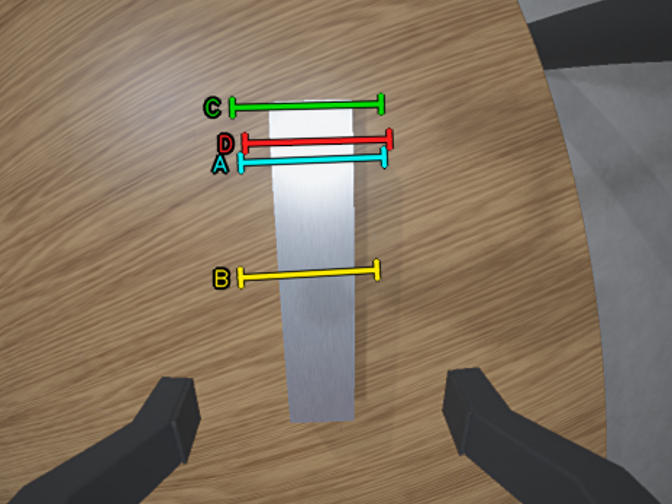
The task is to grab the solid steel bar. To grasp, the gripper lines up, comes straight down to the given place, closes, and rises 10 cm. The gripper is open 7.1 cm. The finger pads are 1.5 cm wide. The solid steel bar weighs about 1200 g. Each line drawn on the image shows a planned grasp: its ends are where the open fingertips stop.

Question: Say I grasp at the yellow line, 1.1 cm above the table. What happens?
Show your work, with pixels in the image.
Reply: Open fingertips: (240, 277) and (376, 269)
Way in: clear.
The fingers overlap it by 1.3 cm from their tips.
Width at the pads: 3.6 cm
Once gripped, the pads press on it head-on.
Weight: about 1200 g
Center of mass: (316, 274), 0.1 cm horizontally from the middle of where it's gripped
The pads can hold that.
Answer: It's held firmly, and lifts cleanly.
